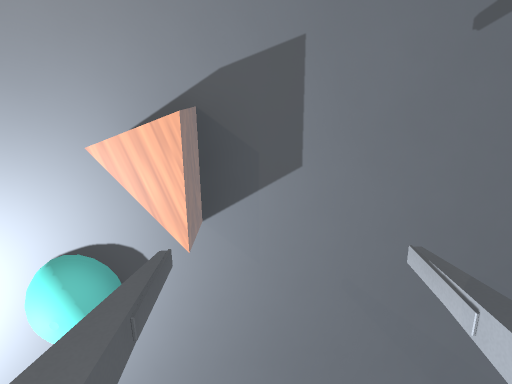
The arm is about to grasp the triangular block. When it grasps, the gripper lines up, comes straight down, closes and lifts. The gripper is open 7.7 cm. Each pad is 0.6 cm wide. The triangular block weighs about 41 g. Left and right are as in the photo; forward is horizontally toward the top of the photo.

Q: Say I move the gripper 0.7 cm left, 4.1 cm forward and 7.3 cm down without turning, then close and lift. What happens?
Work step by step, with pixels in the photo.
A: Open fingertips: (187, 115) and (342, 112)
Their height above the table: 2.6 cm
Way in: a finger hits the triangular block at (177, 111).
Answer: A finger hits the triangular block on the way in.
